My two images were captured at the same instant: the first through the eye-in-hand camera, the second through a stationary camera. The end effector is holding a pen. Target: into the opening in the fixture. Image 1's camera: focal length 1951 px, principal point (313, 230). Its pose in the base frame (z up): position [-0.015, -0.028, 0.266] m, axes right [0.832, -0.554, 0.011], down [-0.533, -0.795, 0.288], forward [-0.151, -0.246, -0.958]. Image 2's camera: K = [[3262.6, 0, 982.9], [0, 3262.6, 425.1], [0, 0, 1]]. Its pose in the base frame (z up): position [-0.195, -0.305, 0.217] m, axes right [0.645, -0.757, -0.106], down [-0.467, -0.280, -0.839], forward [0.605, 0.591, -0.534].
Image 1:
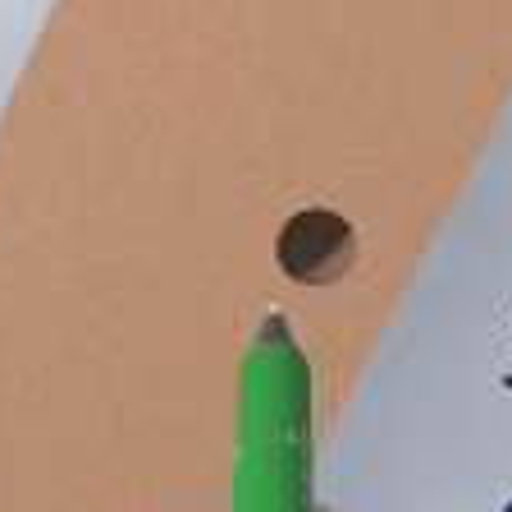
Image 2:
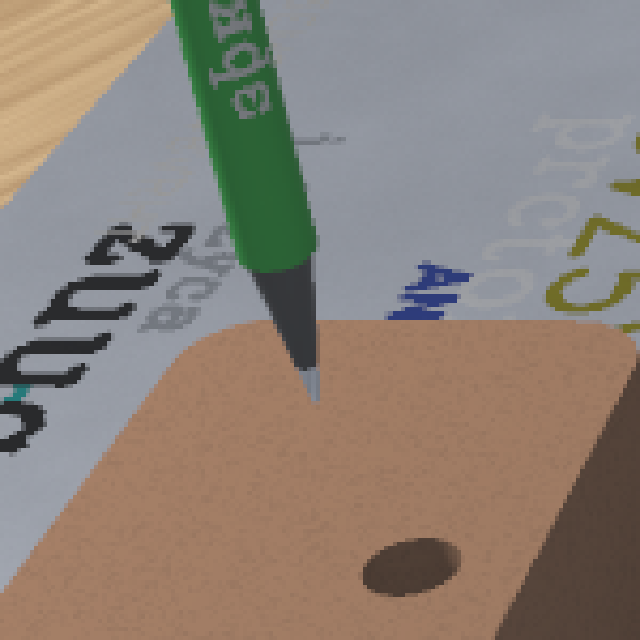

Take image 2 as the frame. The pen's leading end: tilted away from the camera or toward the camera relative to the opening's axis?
away
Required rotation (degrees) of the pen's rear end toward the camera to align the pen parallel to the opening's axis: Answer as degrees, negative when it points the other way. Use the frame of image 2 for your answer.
-5
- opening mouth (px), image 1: (316, 247)
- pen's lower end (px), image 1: (275, 306)
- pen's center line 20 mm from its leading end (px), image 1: (274, 389)
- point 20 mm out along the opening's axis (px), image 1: (319, 303)
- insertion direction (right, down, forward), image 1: [-0.01, -0.29, 0.96]
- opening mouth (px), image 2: (411, 566)
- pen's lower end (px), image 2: (316, 400)
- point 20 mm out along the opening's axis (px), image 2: (367, 387)
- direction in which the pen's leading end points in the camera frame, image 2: [0.08, 0.80, 0.60]
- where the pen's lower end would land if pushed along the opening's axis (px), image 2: (362, 580)
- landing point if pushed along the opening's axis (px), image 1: (276, 250)
